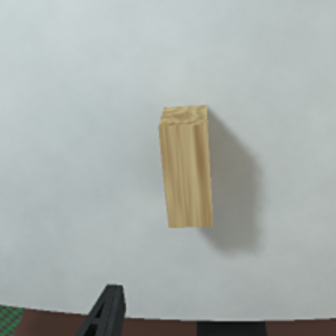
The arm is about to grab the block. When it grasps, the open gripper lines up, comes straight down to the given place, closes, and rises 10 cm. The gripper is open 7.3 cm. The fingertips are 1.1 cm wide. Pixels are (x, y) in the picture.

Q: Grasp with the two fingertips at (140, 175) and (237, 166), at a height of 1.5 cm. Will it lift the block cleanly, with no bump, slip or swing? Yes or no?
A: Yes
